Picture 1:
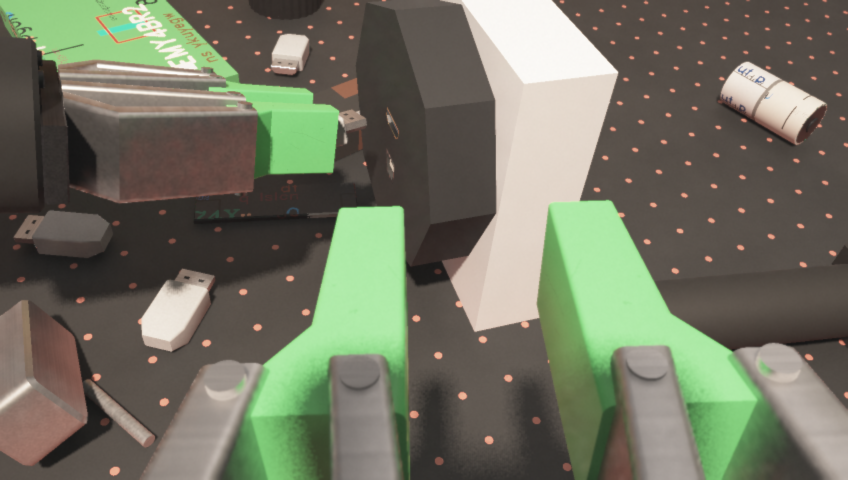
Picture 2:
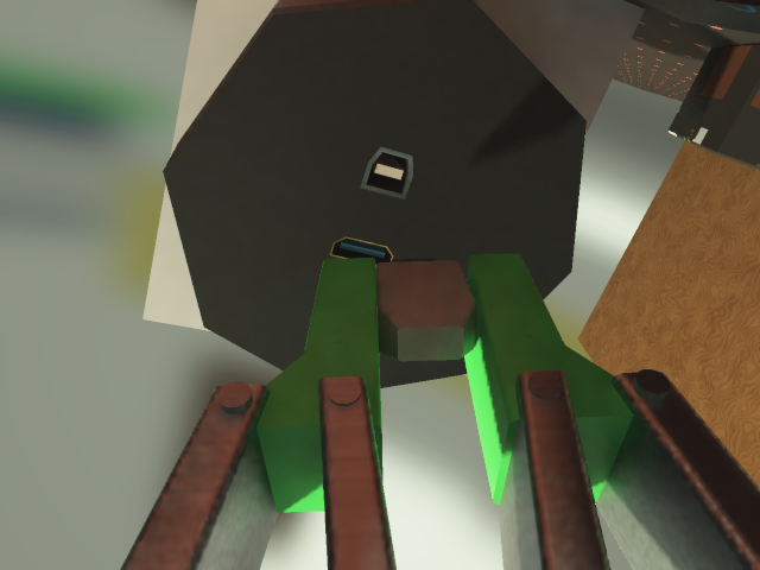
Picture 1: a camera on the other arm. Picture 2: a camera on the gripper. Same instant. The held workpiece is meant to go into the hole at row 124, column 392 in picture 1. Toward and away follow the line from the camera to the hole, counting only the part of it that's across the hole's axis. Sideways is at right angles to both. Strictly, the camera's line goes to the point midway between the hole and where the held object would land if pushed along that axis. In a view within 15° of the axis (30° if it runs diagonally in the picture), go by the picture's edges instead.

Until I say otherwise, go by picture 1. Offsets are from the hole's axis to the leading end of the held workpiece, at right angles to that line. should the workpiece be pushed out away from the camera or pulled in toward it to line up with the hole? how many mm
pulled in toward the camera, 9.6 mm
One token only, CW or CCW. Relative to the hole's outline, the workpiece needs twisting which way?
CW
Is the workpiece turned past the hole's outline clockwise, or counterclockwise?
counterclockwise
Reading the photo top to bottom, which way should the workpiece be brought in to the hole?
Toward the bottom
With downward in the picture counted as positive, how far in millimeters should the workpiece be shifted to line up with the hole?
+3.5 mm
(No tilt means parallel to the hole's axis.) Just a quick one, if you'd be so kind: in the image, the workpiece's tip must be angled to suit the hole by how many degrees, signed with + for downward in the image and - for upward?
+7.8°
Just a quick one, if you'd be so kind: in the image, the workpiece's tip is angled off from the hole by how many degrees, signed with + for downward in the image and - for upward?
-7.8°
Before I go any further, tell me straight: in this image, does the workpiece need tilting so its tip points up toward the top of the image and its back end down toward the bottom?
No
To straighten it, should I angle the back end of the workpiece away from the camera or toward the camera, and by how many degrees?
Away from the camera, 6.1 degrees
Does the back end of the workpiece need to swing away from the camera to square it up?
Yes
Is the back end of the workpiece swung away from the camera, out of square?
No
